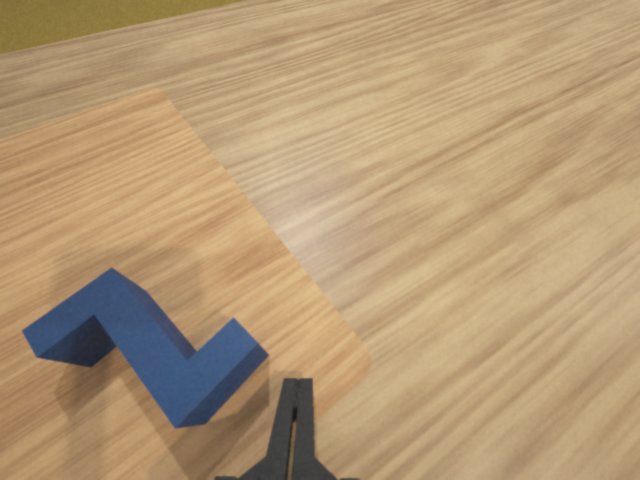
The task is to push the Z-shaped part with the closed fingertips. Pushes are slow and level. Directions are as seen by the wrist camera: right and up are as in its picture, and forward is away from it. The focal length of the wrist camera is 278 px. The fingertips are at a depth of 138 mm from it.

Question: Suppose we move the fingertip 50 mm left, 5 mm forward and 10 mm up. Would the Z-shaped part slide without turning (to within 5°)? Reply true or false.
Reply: true

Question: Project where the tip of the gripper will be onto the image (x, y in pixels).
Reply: (201, 361)

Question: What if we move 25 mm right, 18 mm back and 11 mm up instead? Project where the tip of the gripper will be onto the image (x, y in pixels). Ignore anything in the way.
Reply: (352, 382)

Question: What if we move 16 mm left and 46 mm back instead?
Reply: (237, 459)

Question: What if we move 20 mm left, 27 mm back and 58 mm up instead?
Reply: (243, 275)
